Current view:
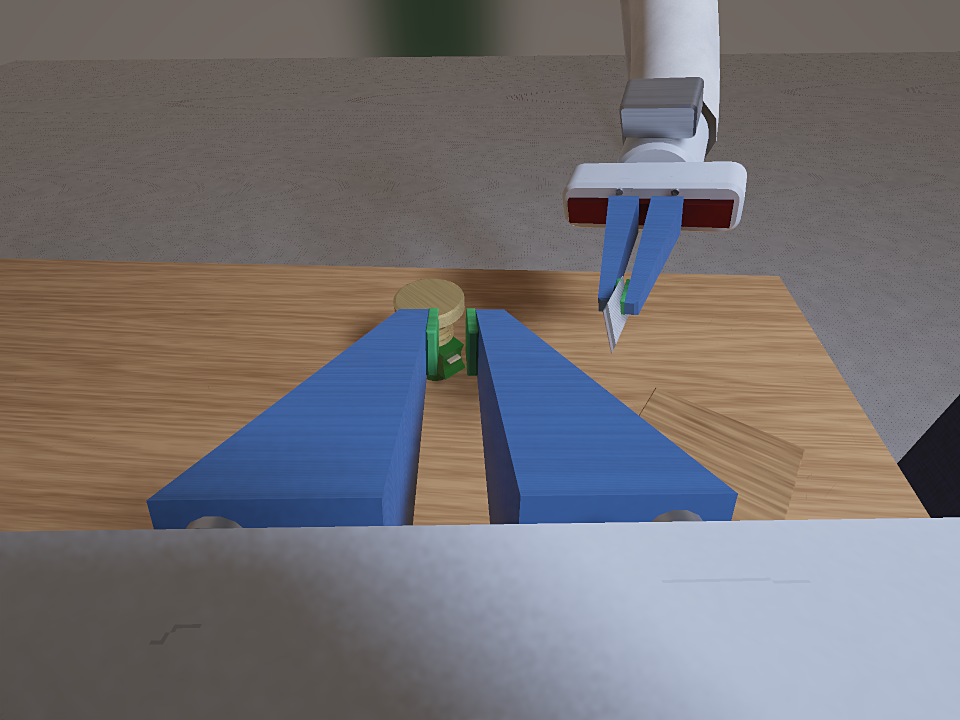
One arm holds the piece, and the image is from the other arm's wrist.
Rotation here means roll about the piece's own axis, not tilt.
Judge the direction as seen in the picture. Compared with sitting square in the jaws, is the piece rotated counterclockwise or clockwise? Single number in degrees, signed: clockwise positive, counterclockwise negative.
-13
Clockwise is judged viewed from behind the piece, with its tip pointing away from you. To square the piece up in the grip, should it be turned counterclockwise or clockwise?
counterclockwise
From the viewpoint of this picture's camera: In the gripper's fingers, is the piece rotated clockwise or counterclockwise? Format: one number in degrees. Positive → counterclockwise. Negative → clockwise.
+13
